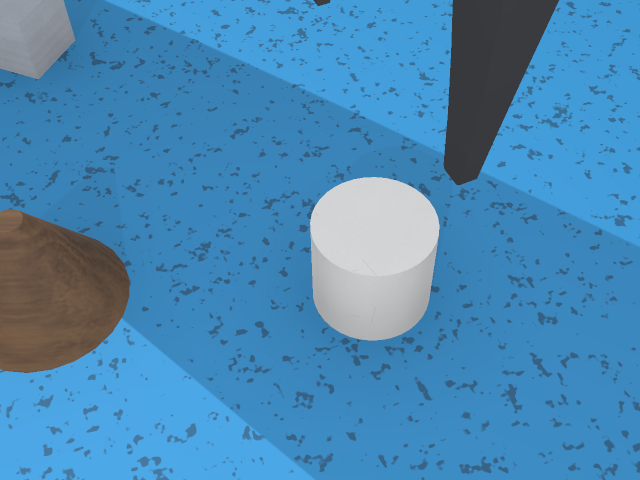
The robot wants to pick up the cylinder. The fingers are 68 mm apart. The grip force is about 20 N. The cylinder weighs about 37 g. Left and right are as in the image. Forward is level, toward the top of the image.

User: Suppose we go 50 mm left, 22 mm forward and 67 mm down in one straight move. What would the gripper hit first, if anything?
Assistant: Nothing
